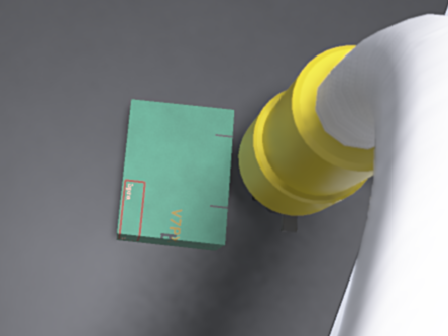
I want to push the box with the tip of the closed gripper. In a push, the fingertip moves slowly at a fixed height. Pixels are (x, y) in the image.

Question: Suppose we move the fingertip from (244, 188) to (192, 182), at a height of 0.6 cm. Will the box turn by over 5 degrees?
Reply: No.
